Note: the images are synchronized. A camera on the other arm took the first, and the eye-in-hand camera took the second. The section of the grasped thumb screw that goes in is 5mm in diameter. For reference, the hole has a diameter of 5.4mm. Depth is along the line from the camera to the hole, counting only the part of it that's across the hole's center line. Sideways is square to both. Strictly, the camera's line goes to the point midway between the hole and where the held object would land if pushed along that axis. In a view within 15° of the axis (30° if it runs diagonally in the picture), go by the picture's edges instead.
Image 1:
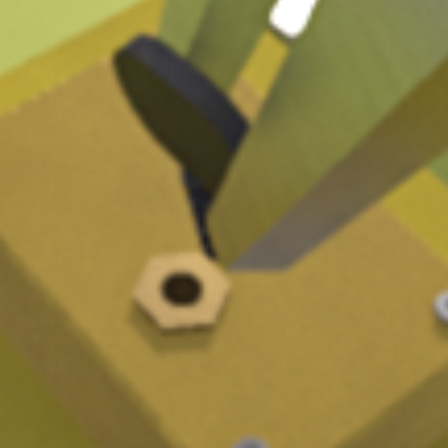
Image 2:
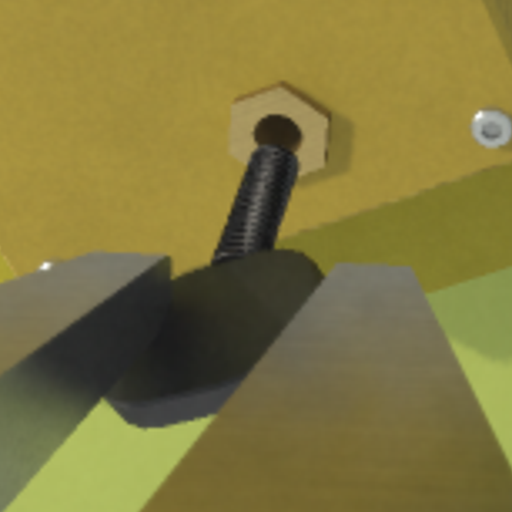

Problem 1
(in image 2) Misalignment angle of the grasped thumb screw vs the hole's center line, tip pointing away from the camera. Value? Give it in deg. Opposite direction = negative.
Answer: -11

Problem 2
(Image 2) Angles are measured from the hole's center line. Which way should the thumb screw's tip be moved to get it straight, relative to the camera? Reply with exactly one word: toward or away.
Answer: away

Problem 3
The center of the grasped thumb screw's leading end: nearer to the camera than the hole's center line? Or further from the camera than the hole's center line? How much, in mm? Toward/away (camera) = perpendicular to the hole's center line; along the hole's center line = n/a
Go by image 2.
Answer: 4 mm nearer

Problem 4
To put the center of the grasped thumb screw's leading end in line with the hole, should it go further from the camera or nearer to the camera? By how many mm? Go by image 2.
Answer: 4 mm further

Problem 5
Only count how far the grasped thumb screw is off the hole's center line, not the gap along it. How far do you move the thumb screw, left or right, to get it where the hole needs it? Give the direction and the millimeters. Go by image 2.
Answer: 1 mm left

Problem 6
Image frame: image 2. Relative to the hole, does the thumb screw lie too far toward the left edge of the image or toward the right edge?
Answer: It lies too far toward the right edge.
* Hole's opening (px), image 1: (182, 289)
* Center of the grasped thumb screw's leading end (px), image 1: (223, 245)
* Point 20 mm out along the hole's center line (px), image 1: (188, 184)
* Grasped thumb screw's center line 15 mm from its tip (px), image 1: (202, 164)
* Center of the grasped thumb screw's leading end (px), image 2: (275, 161)
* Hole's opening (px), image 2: (277, 136)
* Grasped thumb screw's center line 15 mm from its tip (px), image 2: (235, 275)
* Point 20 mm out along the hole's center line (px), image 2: (226, 241)
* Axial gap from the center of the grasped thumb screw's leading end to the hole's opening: 11 mm
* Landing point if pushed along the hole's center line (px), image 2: (301, 107)
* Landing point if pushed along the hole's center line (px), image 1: (216, 301)

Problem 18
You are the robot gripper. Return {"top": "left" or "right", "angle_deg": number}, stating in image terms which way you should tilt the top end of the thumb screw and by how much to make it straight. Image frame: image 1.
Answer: {"top": "right", "angle_deg": 11}

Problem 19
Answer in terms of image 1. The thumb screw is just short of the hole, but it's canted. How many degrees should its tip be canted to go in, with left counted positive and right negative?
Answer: +11°
